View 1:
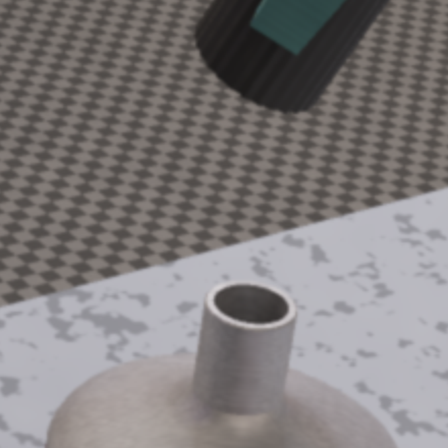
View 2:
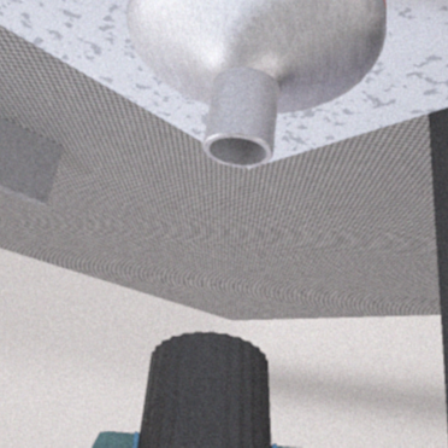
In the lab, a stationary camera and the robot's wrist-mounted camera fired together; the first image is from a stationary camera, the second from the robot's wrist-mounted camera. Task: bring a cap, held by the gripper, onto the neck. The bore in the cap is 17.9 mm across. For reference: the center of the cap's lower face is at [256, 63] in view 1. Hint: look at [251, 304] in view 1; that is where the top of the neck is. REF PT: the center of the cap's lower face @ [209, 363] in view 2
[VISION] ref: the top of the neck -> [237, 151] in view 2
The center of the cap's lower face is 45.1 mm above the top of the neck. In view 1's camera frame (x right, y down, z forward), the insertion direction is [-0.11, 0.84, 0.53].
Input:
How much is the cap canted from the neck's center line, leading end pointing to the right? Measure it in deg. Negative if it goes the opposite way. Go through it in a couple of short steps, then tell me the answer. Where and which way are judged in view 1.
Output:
Leading end at [256, 63]
10 mm back along its center line: [287, 19]
If it were straight, that would be at [264, 8]
The difference has a component of 23.7 px to the right
At about 6.17 px/mm, that's 23.7 / 6.17 = 3.8 mm
Its back end leans asin(3.8 / 10) = 22° that way, so its leading end points to the left
Answer: -22
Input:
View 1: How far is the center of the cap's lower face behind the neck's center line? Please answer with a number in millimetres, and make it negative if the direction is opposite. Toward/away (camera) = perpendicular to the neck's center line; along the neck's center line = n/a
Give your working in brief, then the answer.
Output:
View 1: leading end at [256, 63], neck at [251, 304]
View 2: leading end at [209, 363], neck at [237, 151]
Let g be the gap along the axis, d the offset away from view 1's camera, and s the offset to the right in view 1
s ≈ -5.3 mm
In view 1 it looks 39.2 mm out along the axis: 0.86 g + 0.51 d = 39.2
In view 2 it looks -0.3 mm across the axis (right is positive): -1.0 d - 0.09 s = -0.3
Solving: g = 45.1 mm, d = 0.8 mm
Answer: 0.8
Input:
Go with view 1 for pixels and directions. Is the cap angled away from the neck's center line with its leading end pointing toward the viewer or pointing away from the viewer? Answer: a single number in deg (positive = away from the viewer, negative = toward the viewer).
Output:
7
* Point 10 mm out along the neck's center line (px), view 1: [259, 254]
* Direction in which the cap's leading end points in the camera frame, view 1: [-0.46, 0.66, 0.59]
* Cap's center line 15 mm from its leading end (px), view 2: [204, 443]
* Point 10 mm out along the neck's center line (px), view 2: [232, 191]
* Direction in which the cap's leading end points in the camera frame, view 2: [0.05, -0.66, 0.75]
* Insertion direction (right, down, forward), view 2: [0.14, -0.89, 0.43]
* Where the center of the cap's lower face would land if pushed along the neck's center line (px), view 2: [235, 162]
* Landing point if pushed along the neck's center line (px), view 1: [221, 297]
